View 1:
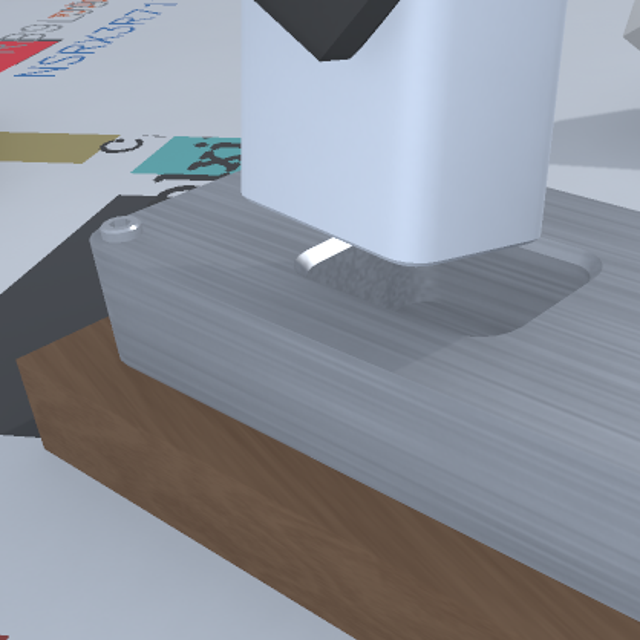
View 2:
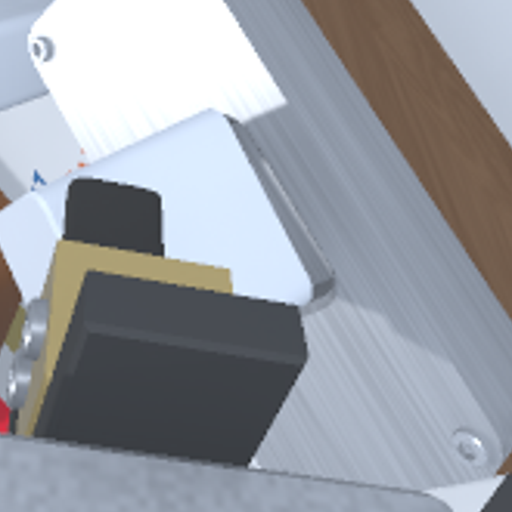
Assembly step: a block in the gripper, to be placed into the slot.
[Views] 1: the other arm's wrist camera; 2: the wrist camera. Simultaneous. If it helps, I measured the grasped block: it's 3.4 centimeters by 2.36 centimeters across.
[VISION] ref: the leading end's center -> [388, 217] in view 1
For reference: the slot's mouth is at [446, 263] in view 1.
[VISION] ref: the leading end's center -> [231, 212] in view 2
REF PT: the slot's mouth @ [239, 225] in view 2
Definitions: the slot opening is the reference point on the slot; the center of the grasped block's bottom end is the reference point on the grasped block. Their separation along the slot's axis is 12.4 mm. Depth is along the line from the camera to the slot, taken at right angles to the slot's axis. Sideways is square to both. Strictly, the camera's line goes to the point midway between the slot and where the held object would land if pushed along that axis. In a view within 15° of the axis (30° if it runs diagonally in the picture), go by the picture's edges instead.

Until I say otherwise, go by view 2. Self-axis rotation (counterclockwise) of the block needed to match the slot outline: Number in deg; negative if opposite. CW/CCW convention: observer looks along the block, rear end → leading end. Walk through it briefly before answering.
Across its leading end, its midline runs from [187, 124] to [278, 303]
Matched to the slot, that would run from [183, 127] to [283, 301]
So it's rolled about 5° clockwise
Answer: 5
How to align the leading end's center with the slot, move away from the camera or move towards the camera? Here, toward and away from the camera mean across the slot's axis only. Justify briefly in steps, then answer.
View 2: leading end at [231, 212], slot at [239, 225]
View 1: leading end at [388, 217], slot at [446, 263]
Let g be the gap along the axis, d the offset away from view 2's camera, and s the offset downward in view 2
s ≈ -2.5 mm
In view 2 it looks -0.1 mm out along the axis: 0.72 g + 0.7 d + 0.01 s = -0.1
In view 1 it looks -6.7 mm across the axis (right is positive): 0.67 d - 0.75 s = -6.7
Solving: g = 12.3 mm, d = -12.8 mm
Answer: away
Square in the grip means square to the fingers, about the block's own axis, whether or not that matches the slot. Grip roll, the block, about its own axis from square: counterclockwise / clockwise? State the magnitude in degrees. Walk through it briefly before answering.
Across its leading end, its midline runs from [187, 124] to [278, 303]
Square in the fingers, that would run from [170, 151] to [301, 282]
So it's rolled about 32° clockwise
Answer: 32° clockwise
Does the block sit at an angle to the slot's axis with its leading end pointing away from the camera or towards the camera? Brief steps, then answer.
Leading end at [231, 212]
10 mm back along its center line: [186, 238]
If it were straight, that would be at [193, 235]
The difference has a component of 7.9 px away from the camera
At about 4.12 px/mm, that's 7.9 / 4.12 = 1.9 mm
Its rear end leans asin(1.9 / 10) = 11° that way, so its leading end points towards the camera
Answer: towards
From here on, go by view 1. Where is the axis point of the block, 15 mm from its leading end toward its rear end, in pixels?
[395, 95]
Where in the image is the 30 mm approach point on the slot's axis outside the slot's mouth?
[430, 47]
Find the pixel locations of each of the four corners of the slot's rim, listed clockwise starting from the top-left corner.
[291, 264], [412, 204], [604, 262], [489, 337]
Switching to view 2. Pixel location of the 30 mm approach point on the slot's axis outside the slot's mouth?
[126, 295]
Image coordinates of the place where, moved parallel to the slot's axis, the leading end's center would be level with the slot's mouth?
[274, 186]
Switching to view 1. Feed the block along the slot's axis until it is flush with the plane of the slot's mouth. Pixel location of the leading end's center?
[397, 305]
